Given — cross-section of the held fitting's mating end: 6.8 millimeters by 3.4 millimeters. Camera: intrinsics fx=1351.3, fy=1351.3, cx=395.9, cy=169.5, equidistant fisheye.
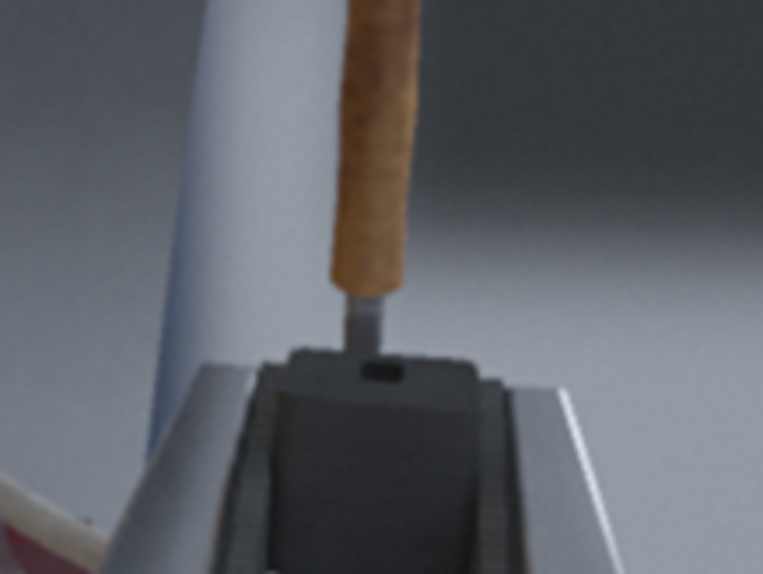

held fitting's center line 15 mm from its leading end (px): (372, 172)
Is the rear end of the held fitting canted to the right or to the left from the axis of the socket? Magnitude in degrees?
1 degree left
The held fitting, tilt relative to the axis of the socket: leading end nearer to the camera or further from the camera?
further
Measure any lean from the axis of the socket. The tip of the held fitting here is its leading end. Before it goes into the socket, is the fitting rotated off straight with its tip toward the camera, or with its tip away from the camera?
It's rotated with its tip away from the camera.
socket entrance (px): (382, 371)
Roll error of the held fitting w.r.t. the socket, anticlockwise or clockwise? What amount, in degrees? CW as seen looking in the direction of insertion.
2 degrees anticlockwise
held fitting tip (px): (362, 340)
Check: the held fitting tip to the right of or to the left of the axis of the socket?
left
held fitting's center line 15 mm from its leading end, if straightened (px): (374, 168)
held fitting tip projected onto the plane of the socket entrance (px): (360, 370)
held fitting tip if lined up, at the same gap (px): (384, 341)
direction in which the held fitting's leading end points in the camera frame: [-0.06, 0.97, 0.24]
